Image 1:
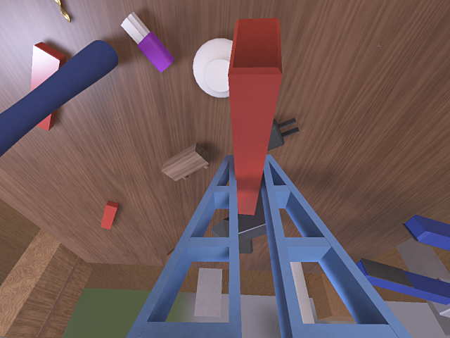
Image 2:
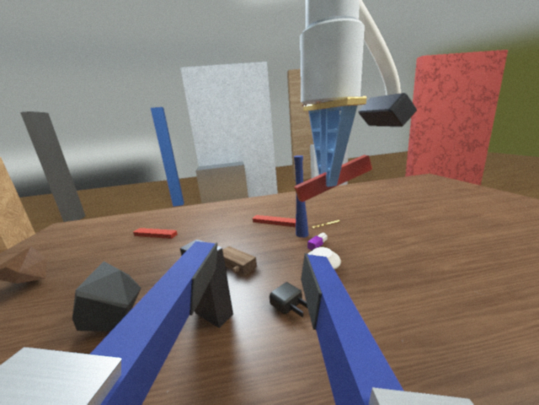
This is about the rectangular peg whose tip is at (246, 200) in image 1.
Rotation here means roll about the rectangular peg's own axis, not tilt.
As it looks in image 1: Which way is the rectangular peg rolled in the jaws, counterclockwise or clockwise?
Clockwise
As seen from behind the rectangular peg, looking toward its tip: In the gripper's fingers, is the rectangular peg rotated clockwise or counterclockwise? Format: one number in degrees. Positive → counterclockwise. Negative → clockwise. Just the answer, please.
-6
